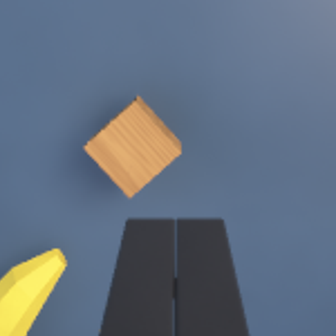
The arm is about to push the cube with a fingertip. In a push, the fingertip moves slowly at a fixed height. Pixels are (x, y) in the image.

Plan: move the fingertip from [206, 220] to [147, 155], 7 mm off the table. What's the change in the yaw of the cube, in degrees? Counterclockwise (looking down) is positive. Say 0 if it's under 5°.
0
